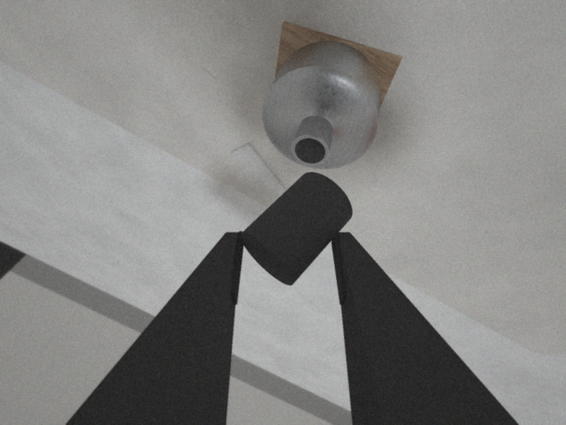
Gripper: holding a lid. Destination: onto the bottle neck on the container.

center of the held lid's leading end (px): (325, 197)
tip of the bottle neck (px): (310, 151)
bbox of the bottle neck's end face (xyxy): [291, 135, 328, 166]
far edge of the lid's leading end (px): (322, 214)
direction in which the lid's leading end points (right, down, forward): [0.66, -0.65, 0.39]
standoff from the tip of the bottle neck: 3.4 cm
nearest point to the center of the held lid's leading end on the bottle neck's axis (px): (293, 208)
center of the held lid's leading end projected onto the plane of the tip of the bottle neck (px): (338, 138)
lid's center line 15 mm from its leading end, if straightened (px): (318, 232)
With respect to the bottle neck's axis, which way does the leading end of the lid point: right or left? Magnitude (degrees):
27 degrees right
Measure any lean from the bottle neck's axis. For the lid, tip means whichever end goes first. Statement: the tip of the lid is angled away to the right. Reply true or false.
true
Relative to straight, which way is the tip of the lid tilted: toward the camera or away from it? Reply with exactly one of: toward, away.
toward
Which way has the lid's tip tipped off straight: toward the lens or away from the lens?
Toward the lens, by 11°.
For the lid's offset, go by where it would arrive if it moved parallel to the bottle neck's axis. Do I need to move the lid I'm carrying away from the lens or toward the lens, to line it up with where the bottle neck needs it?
I need to move it away from the lens.
